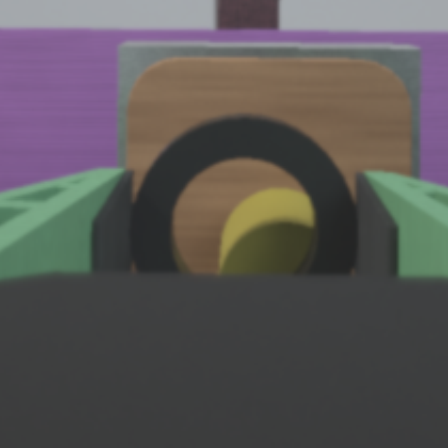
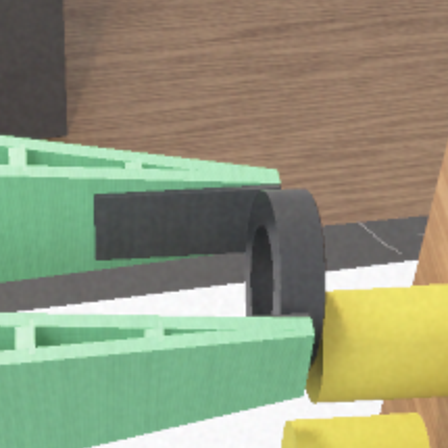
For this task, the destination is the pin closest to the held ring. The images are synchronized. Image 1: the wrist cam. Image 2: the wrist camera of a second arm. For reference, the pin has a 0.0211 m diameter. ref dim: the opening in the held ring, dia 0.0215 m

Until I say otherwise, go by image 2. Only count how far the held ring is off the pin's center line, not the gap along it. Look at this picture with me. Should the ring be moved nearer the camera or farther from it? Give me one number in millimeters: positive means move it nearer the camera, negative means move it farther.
-2.7 mm

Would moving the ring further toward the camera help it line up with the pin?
No

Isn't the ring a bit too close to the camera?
Yes

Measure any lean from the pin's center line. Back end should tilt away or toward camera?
away

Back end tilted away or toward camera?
toward

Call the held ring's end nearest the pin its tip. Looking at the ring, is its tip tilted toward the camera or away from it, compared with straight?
away

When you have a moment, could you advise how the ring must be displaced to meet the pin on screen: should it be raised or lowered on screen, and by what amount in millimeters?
Lowered, 12.3 mm
